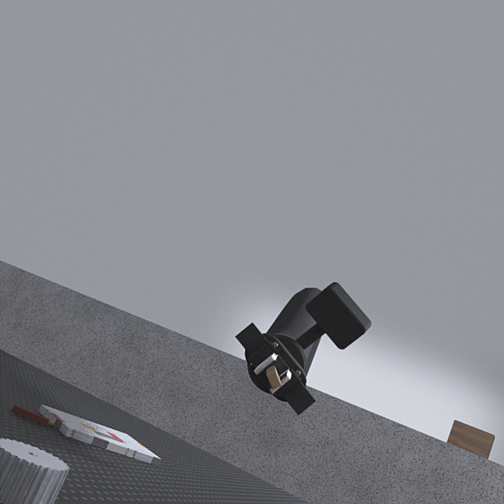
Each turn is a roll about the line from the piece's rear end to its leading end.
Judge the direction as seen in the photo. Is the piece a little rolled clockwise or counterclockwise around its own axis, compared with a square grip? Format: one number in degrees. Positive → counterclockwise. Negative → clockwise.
-16.7
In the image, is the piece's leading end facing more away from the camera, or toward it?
toward
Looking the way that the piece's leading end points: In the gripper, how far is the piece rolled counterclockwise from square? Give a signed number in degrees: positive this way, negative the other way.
16.7
